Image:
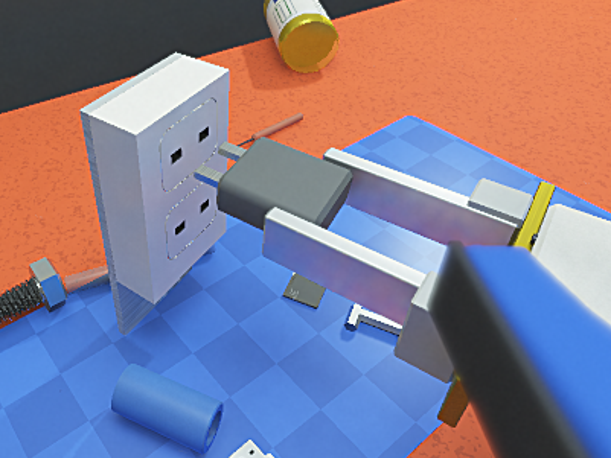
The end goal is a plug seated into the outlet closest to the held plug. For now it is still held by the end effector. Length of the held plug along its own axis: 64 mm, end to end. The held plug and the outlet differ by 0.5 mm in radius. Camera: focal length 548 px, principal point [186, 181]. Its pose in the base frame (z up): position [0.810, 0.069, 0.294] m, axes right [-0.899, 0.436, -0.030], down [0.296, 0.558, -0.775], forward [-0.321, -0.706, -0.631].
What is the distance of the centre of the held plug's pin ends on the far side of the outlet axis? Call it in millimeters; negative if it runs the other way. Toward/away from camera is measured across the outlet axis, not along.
1.1

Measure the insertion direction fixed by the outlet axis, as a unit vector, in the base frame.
[0.45, -0.89, 0.00]

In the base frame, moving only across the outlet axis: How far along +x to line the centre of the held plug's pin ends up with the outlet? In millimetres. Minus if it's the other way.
-0.8

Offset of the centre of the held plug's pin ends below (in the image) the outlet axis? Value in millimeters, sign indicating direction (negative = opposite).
2.5

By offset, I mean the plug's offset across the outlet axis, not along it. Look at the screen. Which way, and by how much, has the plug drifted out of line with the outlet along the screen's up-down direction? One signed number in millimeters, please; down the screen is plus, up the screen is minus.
+2.5 mm

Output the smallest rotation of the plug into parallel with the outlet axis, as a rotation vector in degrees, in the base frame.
[3, 2, -4]

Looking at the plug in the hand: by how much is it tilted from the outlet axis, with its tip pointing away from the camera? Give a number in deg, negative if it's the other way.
-5.5

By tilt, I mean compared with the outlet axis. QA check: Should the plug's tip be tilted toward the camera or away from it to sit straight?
The tip should be tilted 5.5° away from the camera.
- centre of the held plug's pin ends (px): [209, 158]
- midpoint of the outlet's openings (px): [190, 145]
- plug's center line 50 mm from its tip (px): [305, 199]
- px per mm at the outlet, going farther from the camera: 1.0
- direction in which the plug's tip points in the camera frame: [-0.83, -0.38, 0.40]
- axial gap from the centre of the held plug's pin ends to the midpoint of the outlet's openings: 12.0 mm
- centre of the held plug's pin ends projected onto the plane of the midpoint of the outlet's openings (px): [189, 150]
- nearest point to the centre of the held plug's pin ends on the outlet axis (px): [210, 153]
